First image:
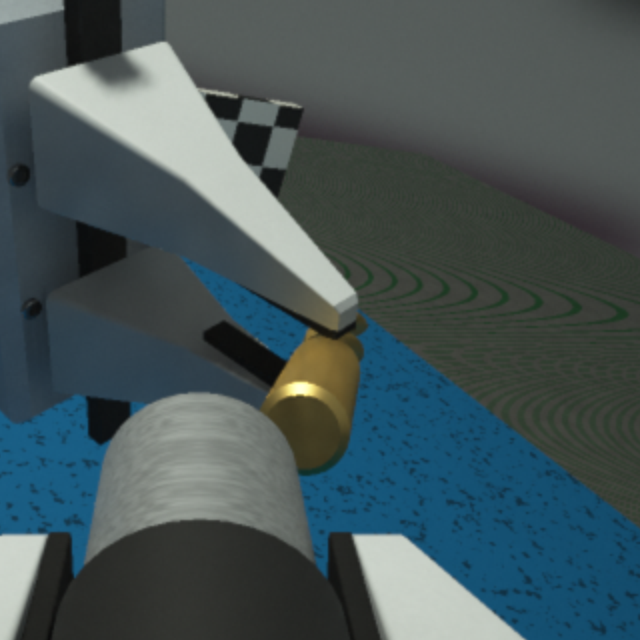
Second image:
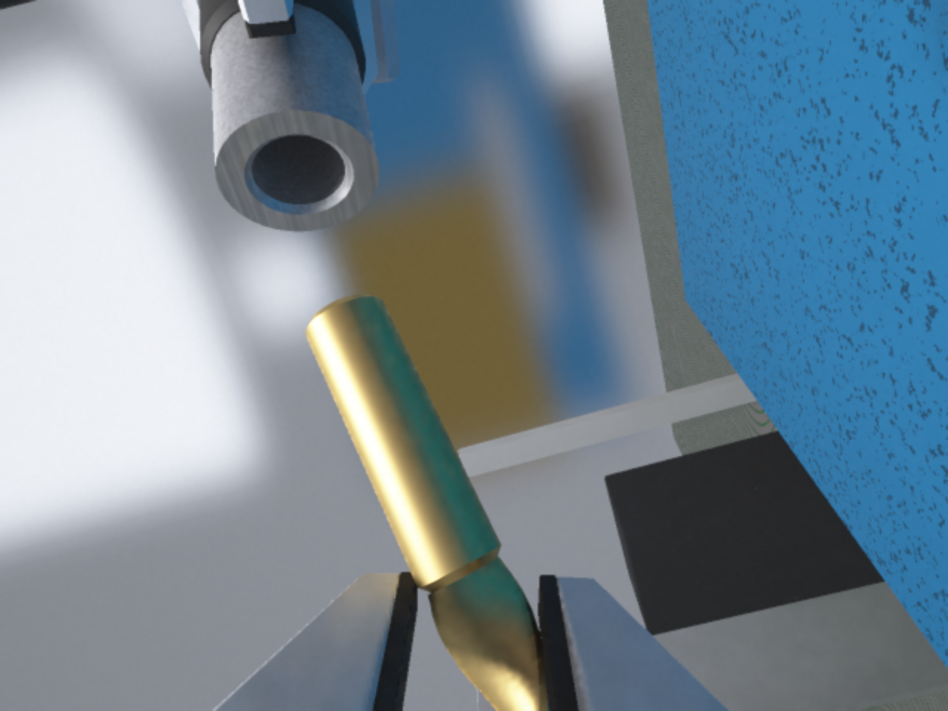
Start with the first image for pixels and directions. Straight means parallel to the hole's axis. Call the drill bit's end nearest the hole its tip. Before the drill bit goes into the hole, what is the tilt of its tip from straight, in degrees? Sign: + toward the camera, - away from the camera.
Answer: +16°

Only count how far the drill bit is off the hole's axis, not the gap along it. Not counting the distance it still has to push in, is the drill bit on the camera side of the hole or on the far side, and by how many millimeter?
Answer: On the far side, 4 mm.

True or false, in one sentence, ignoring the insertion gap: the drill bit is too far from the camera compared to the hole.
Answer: True, it is too far from the camera.

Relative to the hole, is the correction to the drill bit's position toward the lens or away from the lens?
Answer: Toward the lens

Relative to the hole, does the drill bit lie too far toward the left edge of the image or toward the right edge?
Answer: It lies too far toward the right edge.

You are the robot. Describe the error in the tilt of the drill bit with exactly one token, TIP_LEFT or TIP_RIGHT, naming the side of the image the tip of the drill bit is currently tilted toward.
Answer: TIP_LEFT

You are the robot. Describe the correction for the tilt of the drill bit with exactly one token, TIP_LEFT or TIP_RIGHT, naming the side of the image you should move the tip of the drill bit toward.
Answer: TIP_RIGHT

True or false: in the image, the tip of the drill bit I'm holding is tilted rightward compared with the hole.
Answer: False
